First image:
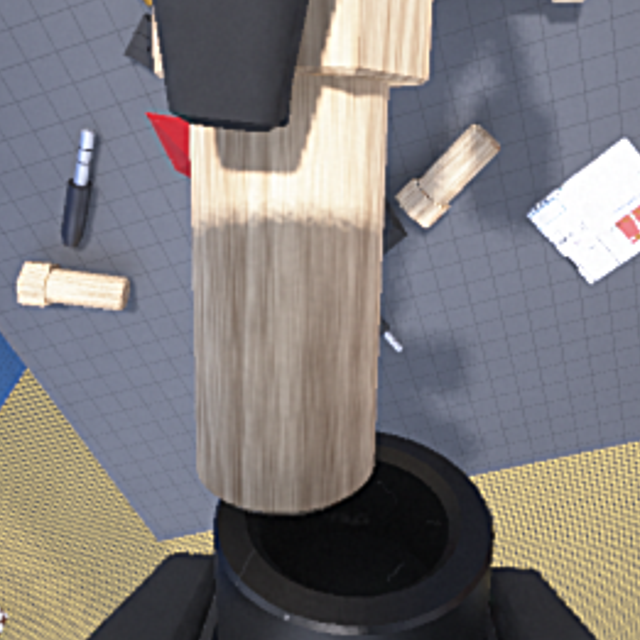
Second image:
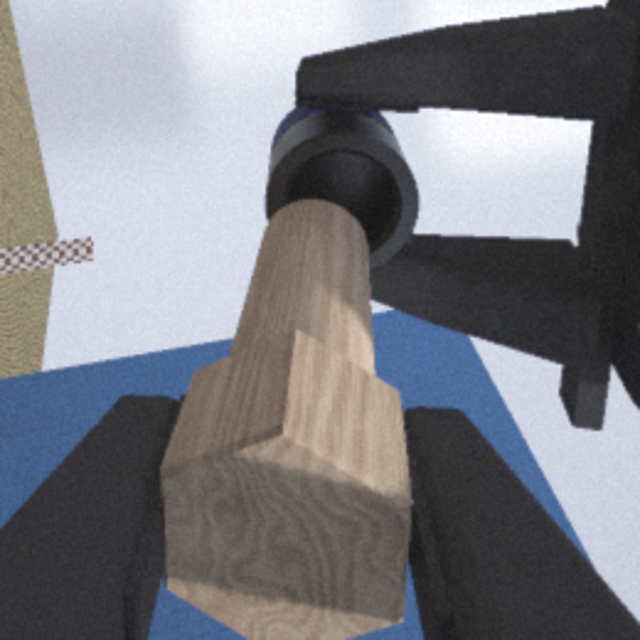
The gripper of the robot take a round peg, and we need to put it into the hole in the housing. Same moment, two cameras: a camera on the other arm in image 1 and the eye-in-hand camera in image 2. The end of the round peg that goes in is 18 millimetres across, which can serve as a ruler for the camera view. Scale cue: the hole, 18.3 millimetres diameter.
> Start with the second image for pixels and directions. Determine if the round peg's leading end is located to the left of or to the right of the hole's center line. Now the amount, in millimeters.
5.3 mm left
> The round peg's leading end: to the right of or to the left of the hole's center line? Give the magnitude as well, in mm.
5.3 mm left
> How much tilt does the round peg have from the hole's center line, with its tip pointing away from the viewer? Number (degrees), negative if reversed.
1
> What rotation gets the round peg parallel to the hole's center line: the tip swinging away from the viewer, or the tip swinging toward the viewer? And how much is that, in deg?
1° toward
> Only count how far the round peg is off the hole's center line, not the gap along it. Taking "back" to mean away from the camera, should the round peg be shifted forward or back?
forward
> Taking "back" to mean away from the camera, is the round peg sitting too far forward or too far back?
too far back
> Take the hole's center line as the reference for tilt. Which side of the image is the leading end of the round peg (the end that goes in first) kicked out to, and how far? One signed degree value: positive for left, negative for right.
-5°
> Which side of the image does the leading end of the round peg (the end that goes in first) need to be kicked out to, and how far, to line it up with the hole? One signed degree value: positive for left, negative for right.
5°
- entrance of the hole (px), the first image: [353, 506]
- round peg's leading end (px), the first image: [286, 466]
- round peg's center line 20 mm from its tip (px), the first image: [288, 279]
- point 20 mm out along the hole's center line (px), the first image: [359, 313]
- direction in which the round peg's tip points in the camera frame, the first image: [-0.03, 0.98, 0.18]
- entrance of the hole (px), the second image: [341, 205]
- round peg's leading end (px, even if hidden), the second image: [314, 245]
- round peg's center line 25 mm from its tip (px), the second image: [303, 343]
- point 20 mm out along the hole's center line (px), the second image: [352, 272]
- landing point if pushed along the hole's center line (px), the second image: [314, 242]
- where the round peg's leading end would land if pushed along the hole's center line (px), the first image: [286, 473]
